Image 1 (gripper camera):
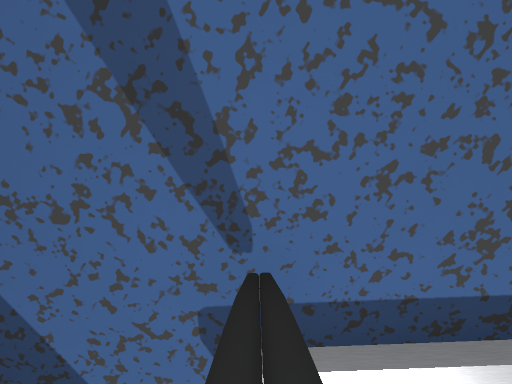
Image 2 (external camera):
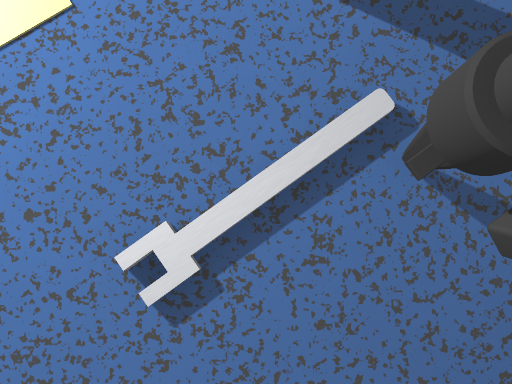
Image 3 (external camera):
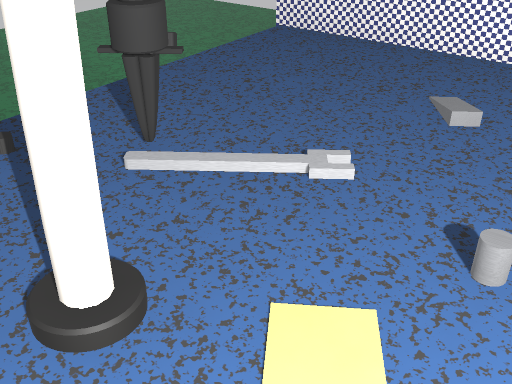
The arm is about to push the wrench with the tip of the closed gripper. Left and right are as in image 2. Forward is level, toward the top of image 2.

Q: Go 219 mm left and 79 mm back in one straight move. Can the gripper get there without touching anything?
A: No
